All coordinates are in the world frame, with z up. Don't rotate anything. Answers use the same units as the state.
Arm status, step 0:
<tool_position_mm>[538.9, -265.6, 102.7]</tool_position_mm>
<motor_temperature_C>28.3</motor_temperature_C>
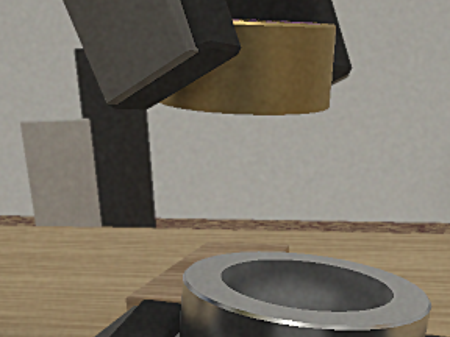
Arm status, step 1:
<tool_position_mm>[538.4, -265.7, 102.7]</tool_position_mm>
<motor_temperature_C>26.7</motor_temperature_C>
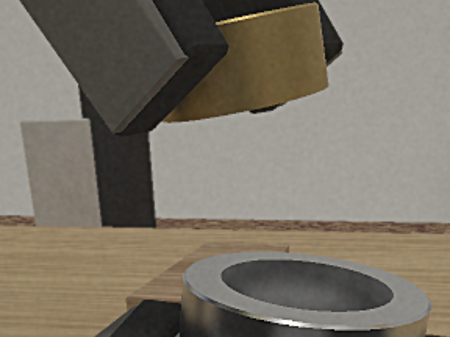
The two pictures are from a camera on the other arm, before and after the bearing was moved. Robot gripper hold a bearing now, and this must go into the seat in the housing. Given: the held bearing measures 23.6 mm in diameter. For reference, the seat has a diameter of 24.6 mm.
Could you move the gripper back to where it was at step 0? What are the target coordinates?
[538.9, -265.6, 102.7]
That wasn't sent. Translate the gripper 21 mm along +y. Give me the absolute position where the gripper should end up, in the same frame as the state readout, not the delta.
[538.4, -244.7, 102.7]
